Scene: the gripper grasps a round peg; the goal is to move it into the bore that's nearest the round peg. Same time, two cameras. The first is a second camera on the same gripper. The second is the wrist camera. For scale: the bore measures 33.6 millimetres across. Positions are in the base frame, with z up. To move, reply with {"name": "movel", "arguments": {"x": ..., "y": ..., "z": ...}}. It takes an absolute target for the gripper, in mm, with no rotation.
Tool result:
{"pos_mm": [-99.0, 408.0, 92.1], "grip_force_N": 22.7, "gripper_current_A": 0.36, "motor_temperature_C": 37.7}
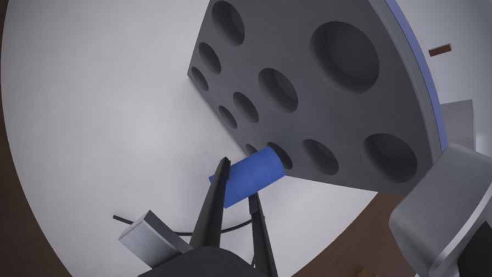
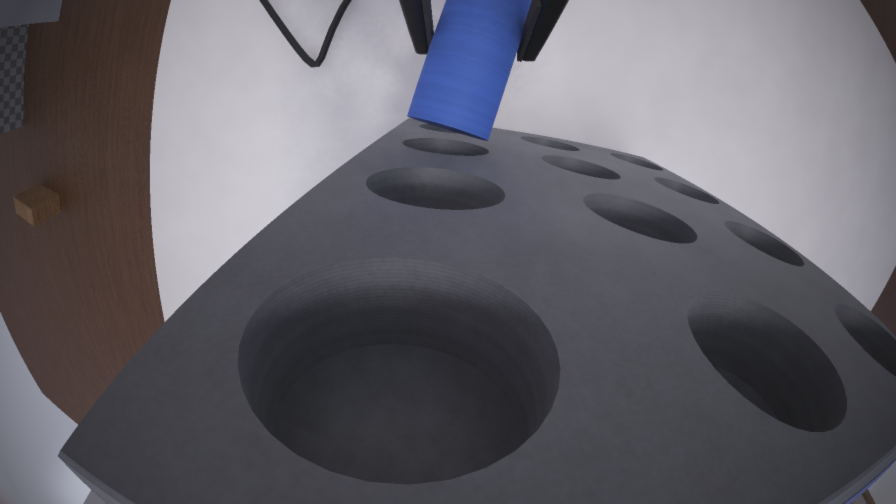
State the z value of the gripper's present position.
92.1 mm
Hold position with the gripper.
{"name": "movel", "arguments": {"x": -99.0, "y": 408.0, "z": 92.1}}
